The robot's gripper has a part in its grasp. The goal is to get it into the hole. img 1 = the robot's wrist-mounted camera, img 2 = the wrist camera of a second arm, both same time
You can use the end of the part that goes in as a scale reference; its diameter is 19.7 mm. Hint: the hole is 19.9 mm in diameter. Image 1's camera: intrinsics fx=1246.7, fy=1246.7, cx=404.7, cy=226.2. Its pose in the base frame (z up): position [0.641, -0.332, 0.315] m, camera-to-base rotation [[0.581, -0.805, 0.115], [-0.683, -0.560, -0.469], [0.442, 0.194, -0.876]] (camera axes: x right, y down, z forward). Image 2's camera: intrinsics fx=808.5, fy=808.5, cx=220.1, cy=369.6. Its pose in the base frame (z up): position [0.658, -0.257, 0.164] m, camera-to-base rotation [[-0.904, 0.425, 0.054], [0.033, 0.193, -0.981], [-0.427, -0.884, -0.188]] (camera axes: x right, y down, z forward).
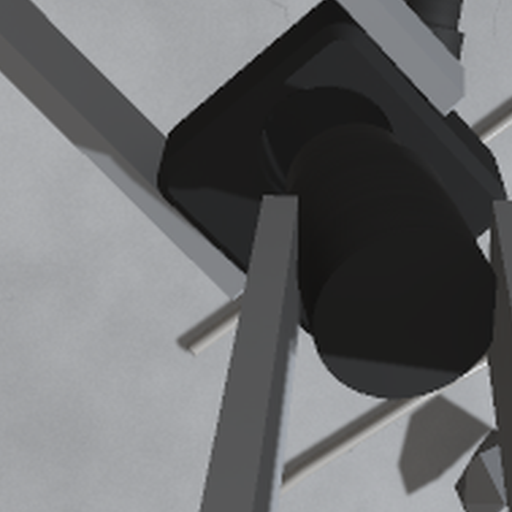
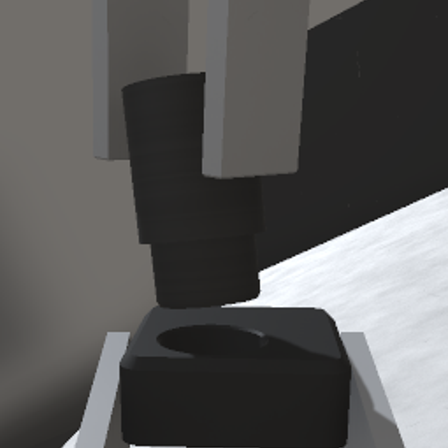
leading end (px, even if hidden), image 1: x=350, y=181
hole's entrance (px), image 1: x=326, y=149
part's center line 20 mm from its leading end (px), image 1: x=377, y=244
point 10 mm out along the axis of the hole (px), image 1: x=327, y=176
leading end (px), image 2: x=209, y=301
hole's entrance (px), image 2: x=212, y=338
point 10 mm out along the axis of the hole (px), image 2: x=212, y=286
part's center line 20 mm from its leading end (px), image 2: x=198, y=193
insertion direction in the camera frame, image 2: [-0.01, 0.95, 0.31]
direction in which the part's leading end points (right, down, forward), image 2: [0.10, 0.98, 0.20]
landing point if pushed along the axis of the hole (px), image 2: x=208, y=332
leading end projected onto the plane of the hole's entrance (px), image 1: x=349, y=164
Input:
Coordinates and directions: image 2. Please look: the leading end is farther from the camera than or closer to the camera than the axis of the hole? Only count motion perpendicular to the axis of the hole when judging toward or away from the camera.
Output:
farther
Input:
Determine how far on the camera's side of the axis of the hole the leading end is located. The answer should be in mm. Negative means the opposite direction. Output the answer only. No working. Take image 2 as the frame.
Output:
-4.3
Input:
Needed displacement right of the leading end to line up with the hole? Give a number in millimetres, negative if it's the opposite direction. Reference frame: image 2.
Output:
+0.7
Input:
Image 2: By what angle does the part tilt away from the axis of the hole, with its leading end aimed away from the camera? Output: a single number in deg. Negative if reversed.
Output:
-6
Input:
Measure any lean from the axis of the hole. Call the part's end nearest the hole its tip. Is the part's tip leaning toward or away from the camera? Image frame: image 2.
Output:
It's leaning toward the camera.
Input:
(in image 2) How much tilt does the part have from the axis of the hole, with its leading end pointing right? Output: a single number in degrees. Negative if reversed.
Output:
+6
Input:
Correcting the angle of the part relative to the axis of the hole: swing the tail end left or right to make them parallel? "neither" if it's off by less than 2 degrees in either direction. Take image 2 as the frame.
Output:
right
